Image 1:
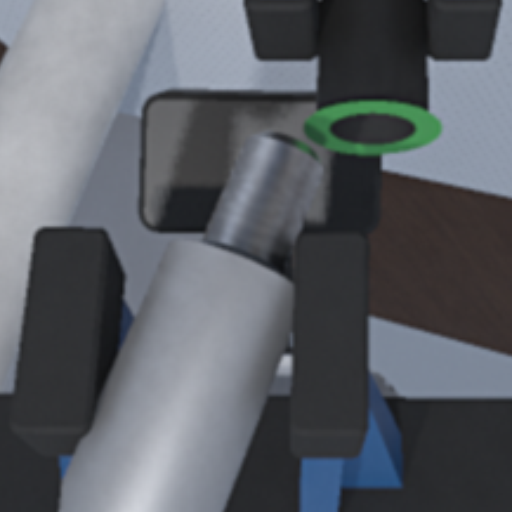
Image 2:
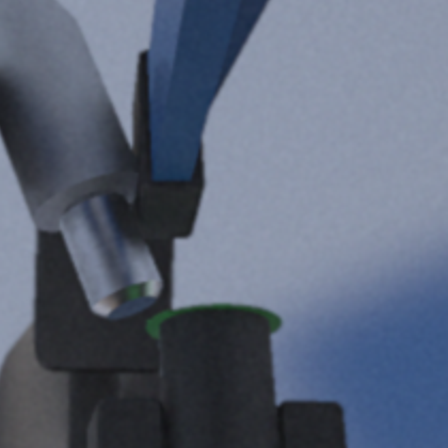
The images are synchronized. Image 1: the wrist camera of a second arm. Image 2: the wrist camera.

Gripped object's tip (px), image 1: [288, 145]
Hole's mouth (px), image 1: [372, 129]
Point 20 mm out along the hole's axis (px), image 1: [372, 315]
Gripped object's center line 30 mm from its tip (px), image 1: [169, 432]
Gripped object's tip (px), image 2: [131, 307]
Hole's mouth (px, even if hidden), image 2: [214, 326]
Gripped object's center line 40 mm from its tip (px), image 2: [19, 27]
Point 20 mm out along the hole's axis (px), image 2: [204, 165]
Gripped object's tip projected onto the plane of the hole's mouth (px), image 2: [132, 337]
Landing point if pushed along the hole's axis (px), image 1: [290, 113]
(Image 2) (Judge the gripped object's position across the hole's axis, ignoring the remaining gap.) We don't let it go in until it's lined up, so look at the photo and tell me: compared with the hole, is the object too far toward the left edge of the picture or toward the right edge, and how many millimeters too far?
Toward the left edge, 9 mm
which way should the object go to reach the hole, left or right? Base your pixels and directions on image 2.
right
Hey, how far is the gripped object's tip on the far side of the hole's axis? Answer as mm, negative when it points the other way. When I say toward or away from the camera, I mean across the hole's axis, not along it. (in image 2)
3
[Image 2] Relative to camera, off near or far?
Far
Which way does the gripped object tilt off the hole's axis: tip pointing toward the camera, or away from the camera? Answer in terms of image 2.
Away
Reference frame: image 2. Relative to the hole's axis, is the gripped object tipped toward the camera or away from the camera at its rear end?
Toward
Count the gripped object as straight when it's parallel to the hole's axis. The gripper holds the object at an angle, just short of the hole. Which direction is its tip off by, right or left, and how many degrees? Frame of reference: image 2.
Right, 19.6 degrees
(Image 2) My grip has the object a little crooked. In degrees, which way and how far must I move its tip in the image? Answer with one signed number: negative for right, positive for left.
19.6°
